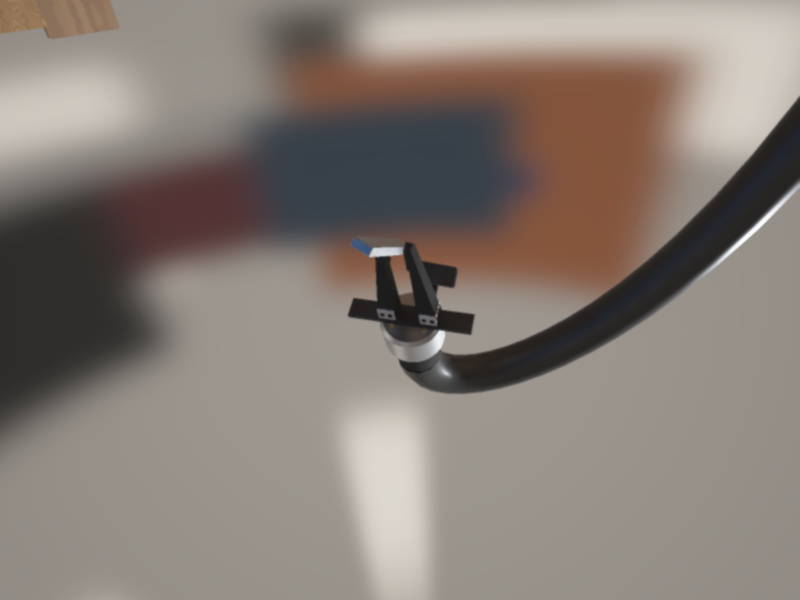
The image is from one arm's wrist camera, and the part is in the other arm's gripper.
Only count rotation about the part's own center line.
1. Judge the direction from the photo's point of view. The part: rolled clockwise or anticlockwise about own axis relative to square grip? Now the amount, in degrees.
clockwise, 23 deg
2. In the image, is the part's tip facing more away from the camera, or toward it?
toward
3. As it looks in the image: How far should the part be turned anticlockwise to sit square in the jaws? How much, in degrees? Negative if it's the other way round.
23
